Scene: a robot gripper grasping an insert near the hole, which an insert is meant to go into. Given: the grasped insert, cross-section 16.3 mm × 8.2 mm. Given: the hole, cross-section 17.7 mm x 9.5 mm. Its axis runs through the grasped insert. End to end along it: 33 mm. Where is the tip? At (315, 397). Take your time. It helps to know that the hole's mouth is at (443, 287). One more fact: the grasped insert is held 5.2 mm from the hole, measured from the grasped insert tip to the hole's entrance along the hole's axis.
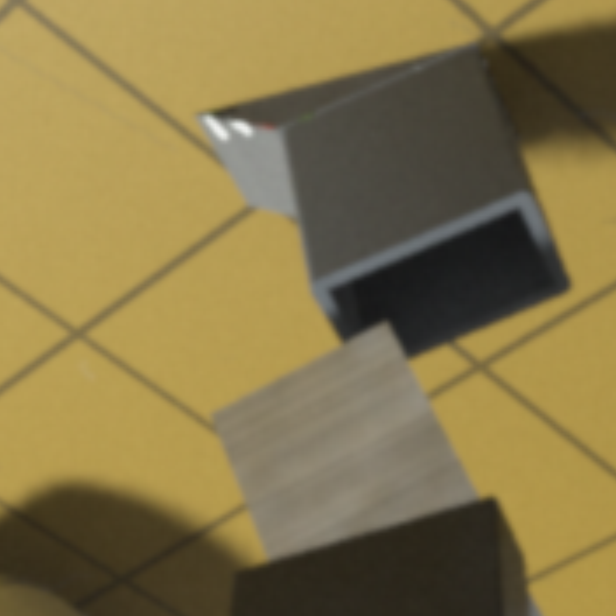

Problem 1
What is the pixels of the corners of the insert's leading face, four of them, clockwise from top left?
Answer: (209, 414), (386, 321), (417, 381), (247, 470)

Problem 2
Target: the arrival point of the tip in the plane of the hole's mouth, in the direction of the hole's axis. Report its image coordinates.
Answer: (308, 358)

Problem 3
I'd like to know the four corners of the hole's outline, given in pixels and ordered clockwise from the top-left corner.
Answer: (326, 289), (519, 205), (557, 285), (370, 365)

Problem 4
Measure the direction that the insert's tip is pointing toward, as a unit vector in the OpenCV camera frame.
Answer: [-0.37, -0.62, 0.70]

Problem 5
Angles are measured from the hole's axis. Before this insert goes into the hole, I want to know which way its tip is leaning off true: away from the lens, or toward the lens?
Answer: Toward the lens

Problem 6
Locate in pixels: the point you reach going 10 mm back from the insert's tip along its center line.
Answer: (354, 479)

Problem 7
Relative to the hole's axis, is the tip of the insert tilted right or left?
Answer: Left

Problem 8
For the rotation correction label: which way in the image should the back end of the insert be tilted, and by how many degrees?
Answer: Left, 10.1°

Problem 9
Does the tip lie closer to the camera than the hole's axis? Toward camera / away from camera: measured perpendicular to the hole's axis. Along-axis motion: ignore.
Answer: No

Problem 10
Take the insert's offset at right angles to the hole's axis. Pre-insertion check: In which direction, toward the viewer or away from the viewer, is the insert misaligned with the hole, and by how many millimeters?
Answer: Away from the viewer, 4.2 mm

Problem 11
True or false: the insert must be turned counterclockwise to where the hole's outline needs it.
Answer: True

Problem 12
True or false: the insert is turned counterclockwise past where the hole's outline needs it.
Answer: False

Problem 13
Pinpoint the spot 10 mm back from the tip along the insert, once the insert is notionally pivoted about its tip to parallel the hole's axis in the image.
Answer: (330, 478)

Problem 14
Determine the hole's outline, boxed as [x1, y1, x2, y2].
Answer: [326, 205, 557, 365]

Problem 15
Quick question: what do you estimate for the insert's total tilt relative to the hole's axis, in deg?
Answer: 11.2
